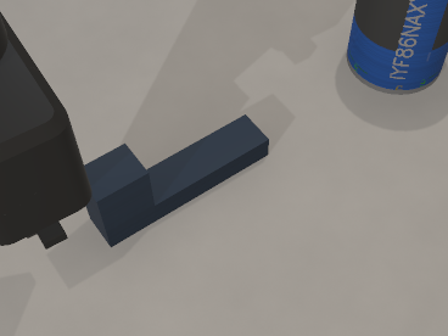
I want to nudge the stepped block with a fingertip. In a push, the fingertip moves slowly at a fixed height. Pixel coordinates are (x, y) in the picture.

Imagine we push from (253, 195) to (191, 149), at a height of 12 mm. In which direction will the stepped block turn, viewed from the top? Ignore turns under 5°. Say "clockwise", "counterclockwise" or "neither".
counterclockwise
